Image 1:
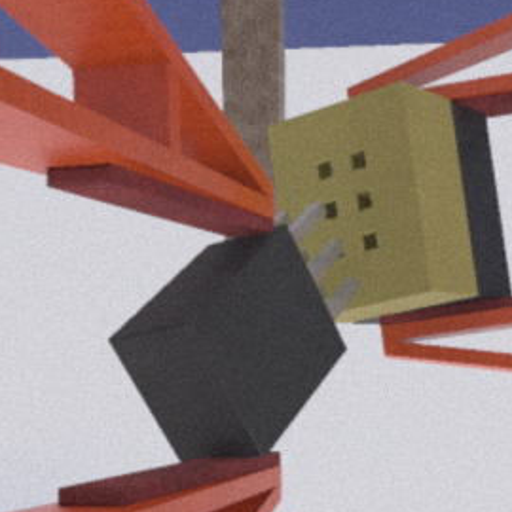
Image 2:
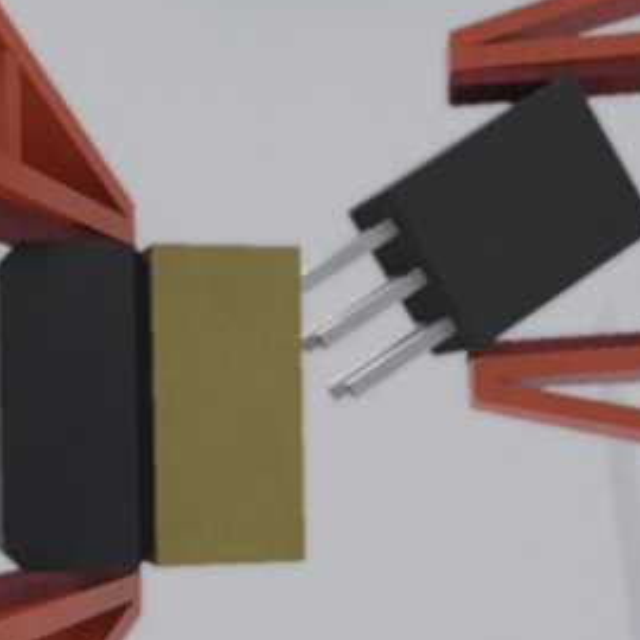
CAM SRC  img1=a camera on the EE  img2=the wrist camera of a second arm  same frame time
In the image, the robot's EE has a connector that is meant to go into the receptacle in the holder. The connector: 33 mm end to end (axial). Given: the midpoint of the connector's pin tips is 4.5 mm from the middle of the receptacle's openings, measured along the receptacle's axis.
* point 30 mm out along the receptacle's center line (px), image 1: [183, 173]
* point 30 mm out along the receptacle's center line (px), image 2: [580, 403]
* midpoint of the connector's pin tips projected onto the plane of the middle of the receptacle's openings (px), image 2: [262, 344]
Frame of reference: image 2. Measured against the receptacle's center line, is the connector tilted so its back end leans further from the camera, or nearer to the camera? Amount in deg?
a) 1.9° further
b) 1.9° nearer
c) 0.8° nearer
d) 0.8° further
a
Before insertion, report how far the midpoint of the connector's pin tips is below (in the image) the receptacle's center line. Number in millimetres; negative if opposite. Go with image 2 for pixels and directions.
-5.5
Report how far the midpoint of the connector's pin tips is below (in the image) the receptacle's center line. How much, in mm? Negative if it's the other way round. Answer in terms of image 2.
-5.5
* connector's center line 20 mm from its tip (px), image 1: [243, 335]
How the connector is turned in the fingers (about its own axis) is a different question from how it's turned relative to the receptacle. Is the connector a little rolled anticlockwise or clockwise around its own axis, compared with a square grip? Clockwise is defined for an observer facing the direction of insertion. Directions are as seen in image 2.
anticlockwise
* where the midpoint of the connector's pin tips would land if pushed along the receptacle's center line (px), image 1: [340, 253]
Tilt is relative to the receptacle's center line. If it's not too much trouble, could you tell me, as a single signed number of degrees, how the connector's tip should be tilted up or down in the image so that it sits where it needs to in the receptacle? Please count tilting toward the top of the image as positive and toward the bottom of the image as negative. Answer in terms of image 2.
+32.0°
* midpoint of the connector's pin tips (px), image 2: [312, 344]
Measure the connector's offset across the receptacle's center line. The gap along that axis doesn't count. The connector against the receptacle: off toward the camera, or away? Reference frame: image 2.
away
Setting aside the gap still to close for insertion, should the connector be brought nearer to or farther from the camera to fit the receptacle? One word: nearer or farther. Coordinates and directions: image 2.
nearer
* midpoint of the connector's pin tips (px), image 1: [319, 250]
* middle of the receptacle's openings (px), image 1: [346, 205]
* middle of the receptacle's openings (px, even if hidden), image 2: [269, 407]
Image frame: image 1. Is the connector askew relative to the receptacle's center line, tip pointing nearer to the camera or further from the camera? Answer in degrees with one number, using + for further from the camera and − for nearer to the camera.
11.9
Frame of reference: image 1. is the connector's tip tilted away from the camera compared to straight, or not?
yes
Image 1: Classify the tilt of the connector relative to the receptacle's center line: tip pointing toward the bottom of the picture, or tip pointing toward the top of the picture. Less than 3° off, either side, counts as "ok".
up
